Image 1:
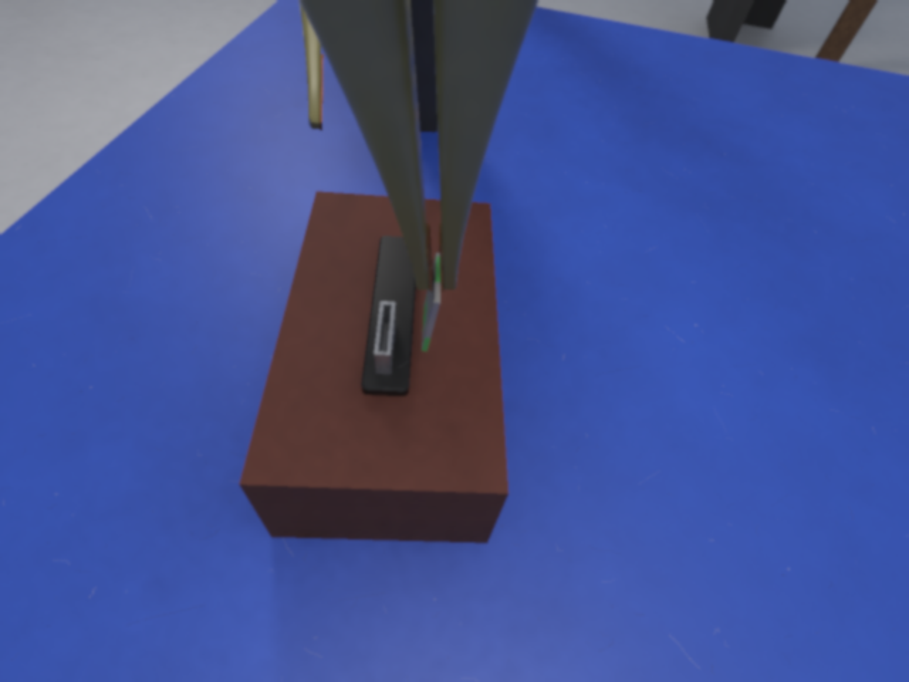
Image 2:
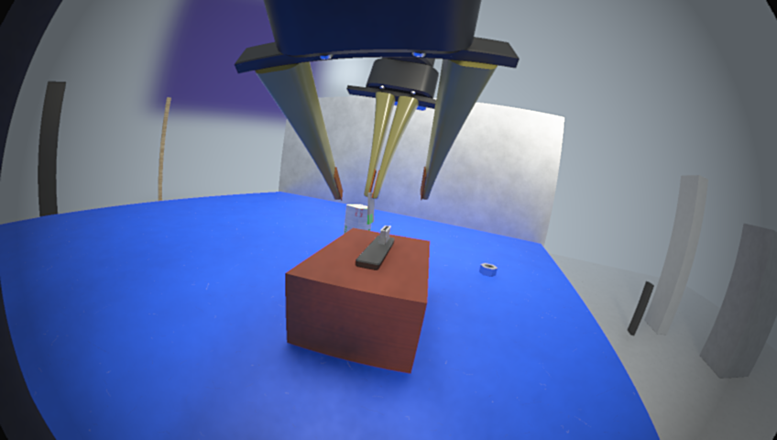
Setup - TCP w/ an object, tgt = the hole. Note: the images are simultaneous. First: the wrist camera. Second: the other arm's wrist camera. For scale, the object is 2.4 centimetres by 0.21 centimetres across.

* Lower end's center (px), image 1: (425, 327)
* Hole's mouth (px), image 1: (385, 327)
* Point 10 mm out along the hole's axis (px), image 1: (384, 311)
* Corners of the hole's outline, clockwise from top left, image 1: (383, 304), (391, 304), (386, 351), (378, 351)
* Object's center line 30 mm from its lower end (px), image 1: (437, 280)
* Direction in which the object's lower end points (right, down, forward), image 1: [-0.19, 0.55, 0.81]
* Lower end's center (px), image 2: (370, 223)
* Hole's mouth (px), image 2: (385, 228)
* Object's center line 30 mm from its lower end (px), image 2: (371, 194)
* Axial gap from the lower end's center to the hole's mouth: 2.2 mm
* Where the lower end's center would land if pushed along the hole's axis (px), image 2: (370, 225)
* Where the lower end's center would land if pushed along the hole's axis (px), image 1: (425, 330)
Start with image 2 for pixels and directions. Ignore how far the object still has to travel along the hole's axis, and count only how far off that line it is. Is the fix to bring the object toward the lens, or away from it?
Toward the lens, 3.5 mm.
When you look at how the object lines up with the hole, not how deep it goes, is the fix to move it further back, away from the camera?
No
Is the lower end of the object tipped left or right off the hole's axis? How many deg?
Right, 6 degrees
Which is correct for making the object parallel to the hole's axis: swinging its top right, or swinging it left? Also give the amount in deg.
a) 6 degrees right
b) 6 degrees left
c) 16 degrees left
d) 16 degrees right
a
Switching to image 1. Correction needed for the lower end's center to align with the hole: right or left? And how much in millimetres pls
Left, 16.6 mm
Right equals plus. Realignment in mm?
-16.6 mm
